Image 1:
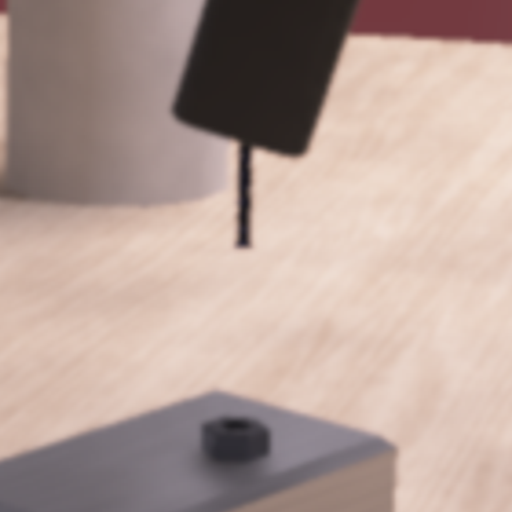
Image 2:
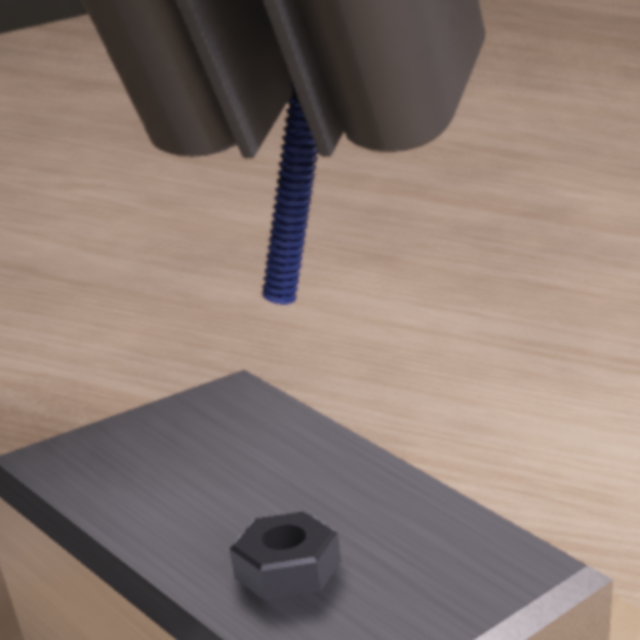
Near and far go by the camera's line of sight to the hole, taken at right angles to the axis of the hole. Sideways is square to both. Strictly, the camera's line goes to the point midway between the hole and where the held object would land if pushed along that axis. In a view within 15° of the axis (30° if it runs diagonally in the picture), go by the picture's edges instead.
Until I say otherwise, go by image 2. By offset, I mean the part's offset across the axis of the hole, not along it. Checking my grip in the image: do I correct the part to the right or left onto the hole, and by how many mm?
Left, 2.4 mm
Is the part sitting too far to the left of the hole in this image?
No
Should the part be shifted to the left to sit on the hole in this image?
Yes
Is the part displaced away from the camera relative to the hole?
No
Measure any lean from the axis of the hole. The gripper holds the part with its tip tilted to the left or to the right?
The tip is tilted to the left.
